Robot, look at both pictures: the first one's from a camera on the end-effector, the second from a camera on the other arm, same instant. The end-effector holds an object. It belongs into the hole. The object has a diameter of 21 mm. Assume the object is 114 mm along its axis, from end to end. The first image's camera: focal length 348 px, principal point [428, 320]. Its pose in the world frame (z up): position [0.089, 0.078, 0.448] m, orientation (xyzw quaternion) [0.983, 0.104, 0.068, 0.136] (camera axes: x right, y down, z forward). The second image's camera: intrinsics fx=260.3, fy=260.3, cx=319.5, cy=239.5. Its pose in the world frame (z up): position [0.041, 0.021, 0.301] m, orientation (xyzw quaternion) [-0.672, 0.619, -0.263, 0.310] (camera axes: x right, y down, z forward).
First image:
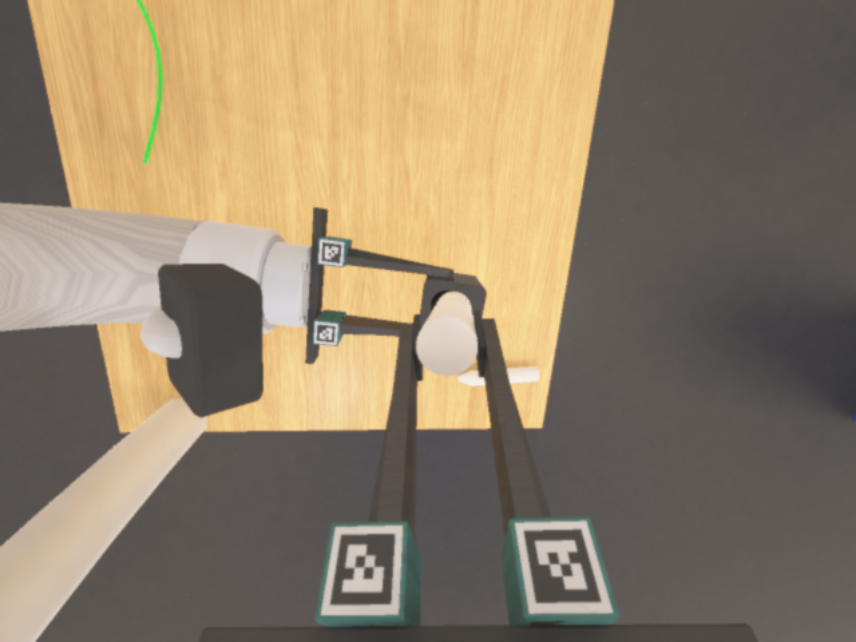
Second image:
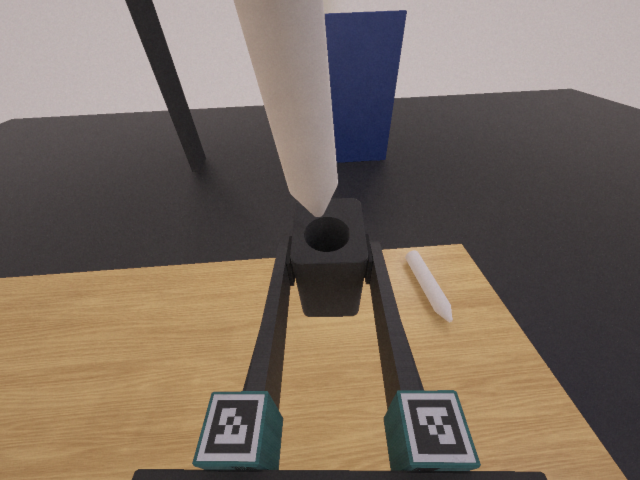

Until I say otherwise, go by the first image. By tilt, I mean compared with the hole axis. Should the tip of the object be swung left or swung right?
It should be swung left.

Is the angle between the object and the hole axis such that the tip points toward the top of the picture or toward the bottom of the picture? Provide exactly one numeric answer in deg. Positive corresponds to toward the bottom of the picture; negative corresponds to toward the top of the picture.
5

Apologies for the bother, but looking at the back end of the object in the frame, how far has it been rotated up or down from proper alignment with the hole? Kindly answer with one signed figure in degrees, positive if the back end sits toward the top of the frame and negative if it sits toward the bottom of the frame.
+5°

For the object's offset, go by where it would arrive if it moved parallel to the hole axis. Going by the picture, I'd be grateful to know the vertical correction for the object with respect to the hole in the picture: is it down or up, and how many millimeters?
Down, 3.2 mm

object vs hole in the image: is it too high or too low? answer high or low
high
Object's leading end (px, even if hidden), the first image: [454, 305]
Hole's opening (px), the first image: [446, 306]
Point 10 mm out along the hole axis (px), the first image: [446, 309]
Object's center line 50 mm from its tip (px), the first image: [452, 317]
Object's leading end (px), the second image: [318, 212]
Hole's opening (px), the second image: [327, 233]
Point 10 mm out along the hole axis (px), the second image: [326, 219]
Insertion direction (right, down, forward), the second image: [0.04, 0.63, 0.77]
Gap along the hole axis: 9.9 mm
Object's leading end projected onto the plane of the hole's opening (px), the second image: [319, 226]
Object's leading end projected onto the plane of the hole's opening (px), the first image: [453, 302]
